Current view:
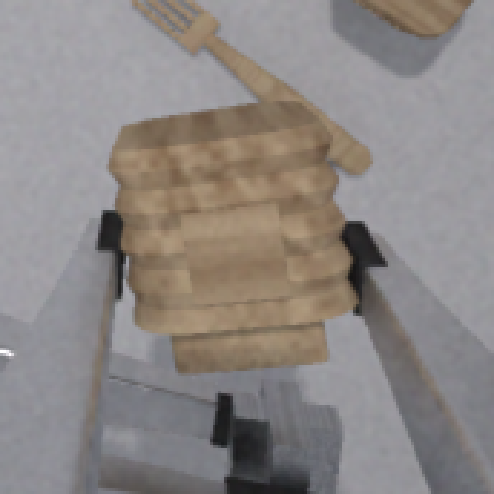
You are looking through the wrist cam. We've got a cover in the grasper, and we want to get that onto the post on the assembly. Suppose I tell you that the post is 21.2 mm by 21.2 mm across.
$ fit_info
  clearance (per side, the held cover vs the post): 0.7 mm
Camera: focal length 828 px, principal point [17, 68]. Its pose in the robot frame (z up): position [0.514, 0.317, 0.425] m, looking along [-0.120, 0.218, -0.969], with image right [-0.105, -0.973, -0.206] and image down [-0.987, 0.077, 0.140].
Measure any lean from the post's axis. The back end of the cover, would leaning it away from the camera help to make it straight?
No
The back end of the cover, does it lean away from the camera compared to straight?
Yes
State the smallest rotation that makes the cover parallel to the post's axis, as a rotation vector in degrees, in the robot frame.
[0, -10, -13]
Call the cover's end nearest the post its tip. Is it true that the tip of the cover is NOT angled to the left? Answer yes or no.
yes
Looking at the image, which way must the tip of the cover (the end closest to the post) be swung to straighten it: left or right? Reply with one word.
left
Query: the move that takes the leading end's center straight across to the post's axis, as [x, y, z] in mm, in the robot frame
[-1.2, -9.3, -0.8]
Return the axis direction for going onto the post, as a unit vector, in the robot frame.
[-0.98, 0.14, -0.11]
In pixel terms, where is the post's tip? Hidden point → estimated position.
[286, 411]
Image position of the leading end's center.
[246, 340]
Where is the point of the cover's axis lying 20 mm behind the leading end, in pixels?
[230, 244]
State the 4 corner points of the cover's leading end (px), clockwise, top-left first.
[175, 321], [307, 308], [331, 363], [176, 376]
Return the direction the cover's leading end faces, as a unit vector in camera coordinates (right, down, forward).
[0.17, 0.98, 0.04]
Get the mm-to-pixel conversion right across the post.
5.2
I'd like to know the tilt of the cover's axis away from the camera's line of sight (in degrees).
68°
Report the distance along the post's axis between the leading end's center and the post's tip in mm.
16 mm
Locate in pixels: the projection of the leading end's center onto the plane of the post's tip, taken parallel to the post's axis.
[239, 407]
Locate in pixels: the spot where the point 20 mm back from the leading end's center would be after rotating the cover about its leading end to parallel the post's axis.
[254, 250]
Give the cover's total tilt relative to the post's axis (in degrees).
16°
